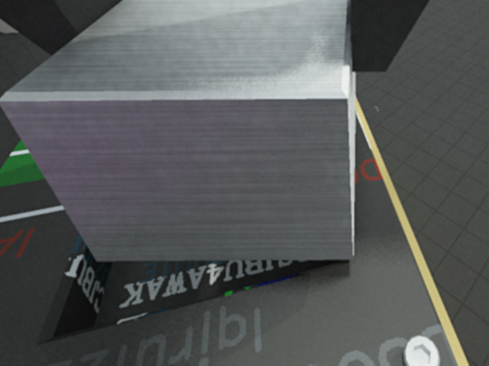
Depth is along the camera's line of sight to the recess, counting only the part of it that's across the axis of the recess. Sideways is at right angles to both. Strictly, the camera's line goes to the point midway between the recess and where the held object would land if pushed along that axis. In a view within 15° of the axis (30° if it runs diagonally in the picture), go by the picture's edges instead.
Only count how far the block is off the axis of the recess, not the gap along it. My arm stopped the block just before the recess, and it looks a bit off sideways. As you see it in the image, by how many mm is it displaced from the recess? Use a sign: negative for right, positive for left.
-9.6 mm

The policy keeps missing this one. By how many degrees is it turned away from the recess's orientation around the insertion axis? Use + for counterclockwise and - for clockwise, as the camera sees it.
-15°

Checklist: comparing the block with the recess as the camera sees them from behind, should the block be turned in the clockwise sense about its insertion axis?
No
